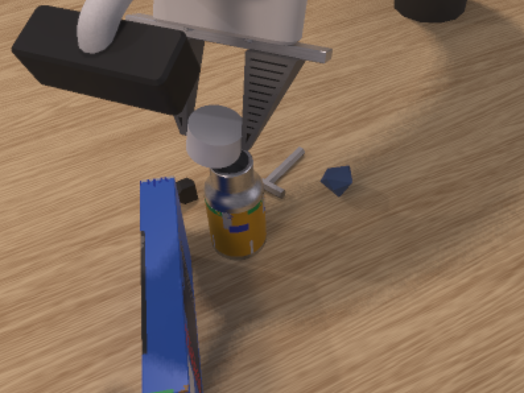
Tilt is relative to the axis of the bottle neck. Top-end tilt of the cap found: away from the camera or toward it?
The top end is tilted 6° toward the camera.
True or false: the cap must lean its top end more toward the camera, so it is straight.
False
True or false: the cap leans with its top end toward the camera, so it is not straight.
True
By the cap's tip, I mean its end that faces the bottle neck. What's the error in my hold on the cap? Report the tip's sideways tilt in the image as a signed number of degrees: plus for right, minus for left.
-10°
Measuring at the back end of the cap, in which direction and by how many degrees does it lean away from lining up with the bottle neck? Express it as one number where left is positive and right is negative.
-10°
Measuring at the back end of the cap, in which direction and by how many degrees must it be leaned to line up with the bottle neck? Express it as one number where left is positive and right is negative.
+10°
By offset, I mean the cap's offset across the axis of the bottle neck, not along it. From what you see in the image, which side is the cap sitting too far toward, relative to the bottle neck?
The left
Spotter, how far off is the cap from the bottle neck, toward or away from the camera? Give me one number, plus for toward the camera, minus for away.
-8 mm
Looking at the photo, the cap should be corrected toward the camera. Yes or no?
Yes
